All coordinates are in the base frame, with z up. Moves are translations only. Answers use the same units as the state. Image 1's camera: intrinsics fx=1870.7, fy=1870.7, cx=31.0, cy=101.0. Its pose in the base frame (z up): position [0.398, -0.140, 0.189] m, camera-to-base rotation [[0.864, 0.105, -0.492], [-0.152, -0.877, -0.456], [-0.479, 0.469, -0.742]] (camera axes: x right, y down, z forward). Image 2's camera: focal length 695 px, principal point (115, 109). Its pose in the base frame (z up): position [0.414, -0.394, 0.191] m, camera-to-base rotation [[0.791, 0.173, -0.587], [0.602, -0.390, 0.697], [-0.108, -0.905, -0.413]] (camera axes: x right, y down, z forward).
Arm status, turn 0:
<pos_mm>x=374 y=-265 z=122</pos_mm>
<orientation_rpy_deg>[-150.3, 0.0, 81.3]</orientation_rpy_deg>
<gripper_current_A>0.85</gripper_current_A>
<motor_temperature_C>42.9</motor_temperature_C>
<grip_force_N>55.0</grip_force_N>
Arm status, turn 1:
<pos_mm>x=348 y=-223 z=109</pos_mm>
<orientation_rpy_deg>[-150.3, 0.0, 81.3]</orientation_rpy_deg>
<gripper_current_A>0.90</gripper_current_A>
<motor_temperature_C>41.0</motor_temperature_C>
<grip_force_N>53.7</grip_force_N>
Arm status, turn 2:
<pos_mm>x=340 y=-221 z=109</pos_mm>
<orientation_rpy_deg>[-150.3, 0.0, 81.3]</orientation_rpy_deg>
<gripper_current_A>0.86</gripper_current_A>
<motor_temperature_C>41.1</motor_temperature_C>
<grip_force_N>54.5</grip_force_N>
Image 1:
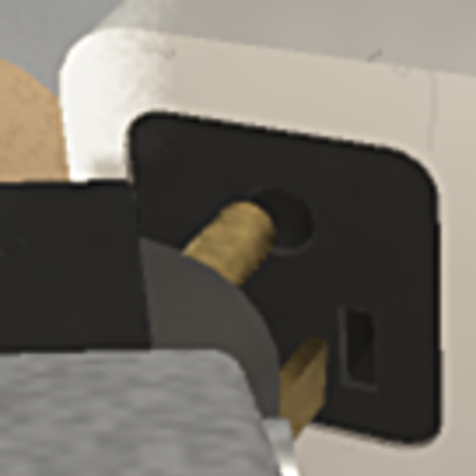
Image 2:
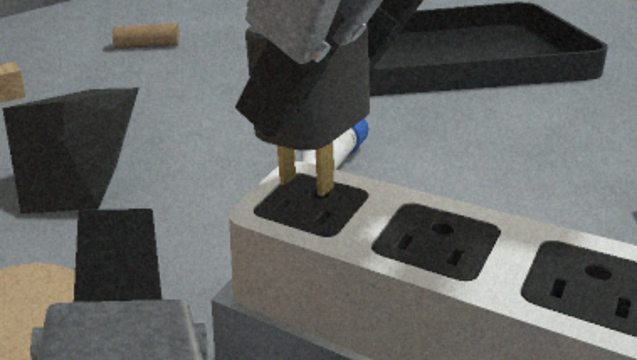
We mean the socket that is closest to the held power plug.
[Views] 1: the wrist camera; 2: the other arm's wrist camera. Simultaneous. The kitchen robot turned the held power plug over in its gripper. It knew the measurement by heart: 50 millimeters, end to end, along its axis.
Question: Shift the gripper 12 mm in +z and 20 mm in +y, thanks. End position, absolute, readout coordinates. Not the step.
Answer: x=340 y=-201 z=121
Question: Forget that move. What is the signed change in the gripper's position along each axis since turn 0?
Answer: x=-34 y=44 z=-13
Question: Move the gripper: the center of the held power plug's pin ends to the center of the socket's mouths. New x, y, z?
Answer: x=340 y=-225 z=103
